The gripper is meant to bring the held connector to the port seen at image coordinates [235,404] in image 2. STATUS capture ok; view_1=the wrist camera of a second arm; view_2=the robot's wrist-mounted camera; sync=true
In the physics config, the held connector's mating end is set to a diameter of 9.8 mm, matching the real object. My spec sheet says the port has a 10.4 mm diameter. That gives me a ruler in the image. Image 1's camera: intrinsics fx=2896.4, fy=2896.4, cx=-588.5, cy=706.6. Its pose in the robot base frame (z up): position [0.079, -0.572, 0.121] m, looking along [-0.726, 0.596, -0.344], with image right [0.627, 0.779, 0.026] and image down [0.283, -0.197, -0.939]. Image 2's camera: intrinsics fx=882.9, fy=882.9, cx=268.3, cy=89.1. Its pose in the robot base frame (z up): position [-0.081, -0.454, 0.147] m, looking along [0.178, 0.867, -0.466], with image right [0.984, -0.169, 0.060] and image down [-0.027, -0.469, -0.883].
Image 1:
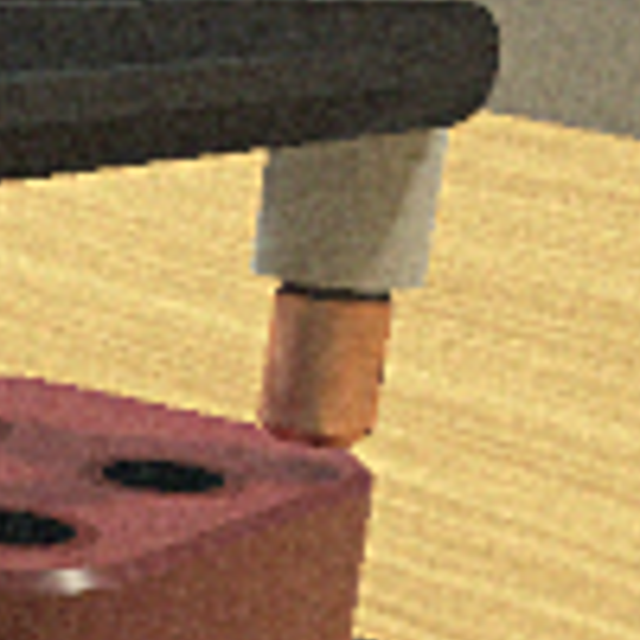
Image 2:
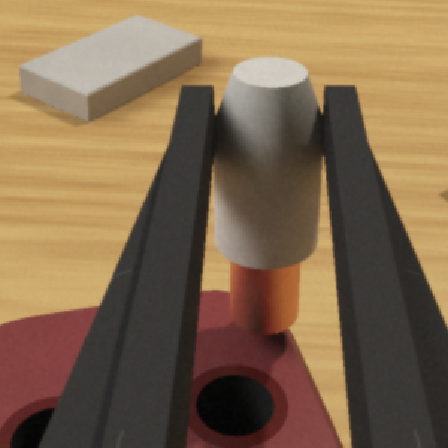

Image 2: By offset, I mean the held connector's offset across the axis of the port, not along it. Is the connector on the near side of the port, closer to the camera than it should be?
No

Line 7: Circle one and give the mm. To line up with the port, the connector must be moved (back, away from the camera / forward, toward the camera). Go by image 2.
Forward, toward the camera, 13.6 mm
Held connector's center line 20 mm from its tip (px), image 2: x=267, y=200
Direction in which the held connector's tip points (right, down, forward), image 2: [-0.02, 0.91, 0.42]
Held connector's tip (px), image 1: x=313, y=439
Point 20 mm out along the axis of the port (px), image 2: x=242, y=286
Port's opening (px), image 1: x=162, y=476
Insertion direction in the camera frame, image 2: [-0.06, 0.88, 0.47]
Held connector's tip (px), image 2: x=263, y=319

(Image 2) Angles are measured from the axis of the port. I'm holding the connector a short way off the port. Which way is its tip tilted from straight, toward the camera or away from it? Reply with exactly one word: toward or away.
toward

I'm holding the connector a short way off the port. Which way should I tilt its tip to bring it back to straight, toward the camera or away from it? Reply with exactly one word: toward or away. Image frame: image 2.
away
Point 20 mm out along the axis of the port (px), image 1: x=190, y=243
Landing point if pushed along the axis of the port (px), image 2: x=262, y=333

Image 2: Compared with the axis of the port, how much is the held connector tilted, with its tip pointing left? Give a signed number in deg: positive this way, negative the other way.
-2

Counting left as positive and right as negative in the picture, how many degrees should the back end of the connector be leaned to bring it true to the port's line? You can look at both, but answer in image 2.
-2°
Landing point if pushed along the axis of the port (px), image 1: x=309, y=469

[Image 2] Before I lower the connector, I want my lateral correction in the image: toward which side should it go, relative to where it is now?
The left.

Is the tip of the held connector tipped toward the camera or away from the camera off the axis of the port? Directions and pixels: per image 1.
Toward

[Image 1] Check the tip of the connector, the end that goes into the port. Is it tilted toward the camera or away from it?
Toward the camera
